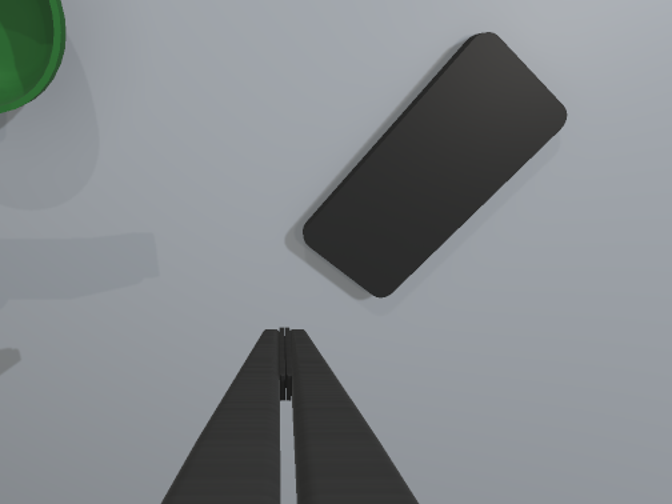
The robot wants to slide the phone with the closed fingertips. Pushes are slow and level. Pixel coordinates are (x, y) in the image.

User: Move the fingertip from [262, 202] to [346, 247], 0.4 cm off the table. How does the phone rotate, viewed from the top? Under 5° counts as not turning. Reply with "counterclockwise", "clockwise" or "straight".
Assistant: counterclockwise
